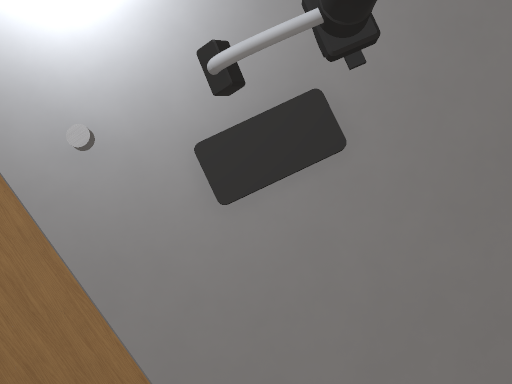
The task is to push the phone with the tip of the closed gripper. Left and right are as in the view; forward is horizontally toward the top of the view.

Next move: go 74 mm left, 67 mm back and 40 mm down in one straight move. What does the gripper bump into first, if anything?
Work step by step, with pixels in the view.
Path of the gripper's tip: (329, 50) to (259, 121)
Height above the table: 42 mm to 2 mm
After 88 mm, a finger hits the phone at (264, 112).
Answer: The phone
